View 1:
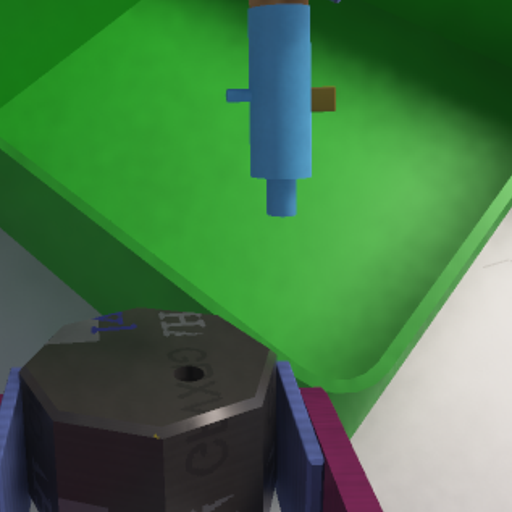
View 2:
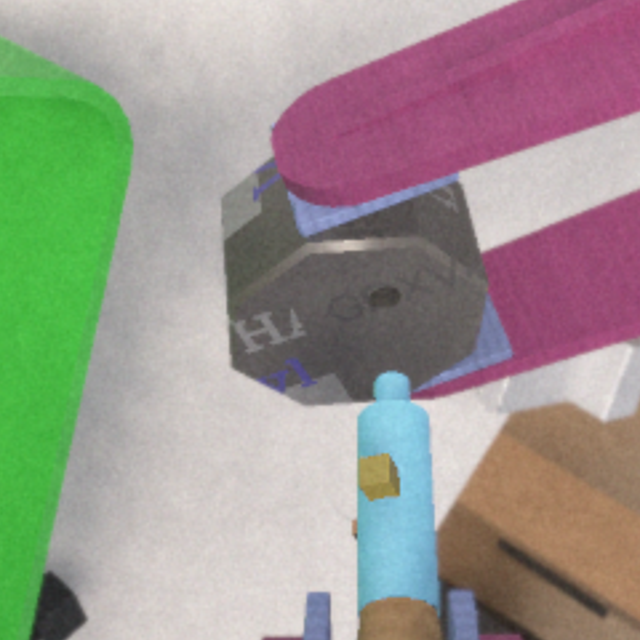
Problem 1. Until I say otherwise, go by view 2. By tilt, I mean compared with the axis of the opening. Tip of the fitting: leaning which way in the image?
Right
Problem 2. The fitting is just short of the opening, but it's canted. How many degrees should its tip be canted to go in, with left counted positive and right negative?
+7°
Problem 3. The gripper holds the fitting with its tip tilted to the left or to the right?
The tip is tilted to the right.
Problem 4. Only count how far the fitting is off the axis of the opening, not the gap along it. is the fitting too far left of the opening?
yes
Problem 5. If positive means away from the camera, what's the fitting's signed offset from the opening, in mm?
-13.6 mm
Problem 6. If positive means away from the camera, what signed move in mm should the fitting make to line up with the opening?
+13.6 mm
